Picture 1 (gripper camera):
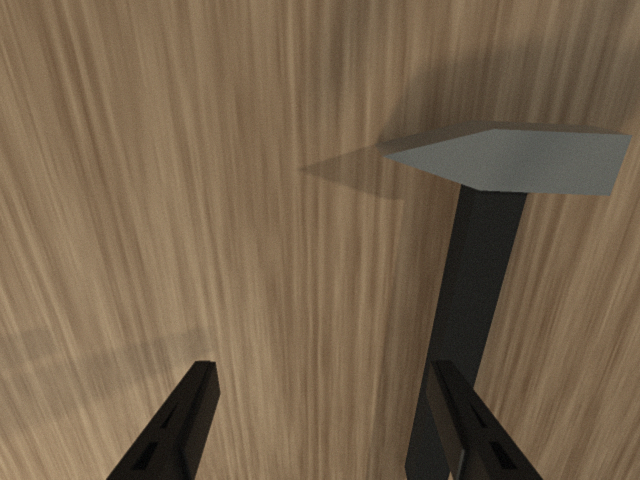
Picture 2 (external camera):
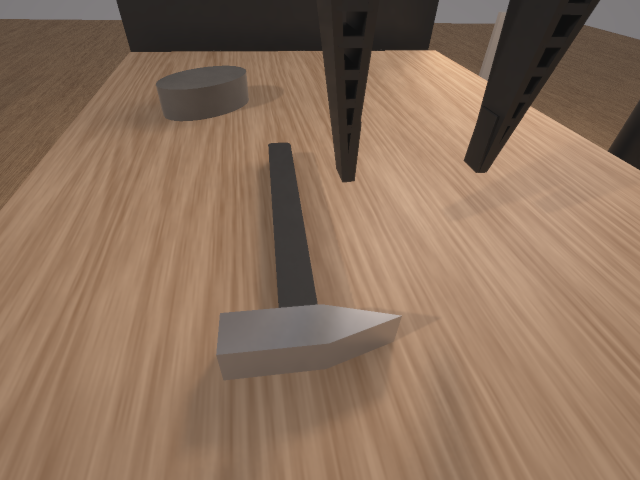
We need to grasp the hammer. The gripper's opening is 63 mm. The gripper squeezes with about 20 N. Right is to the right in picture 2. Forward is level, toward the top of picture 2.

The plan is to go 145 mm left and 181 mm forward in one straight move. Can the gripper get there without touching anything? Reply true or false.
true
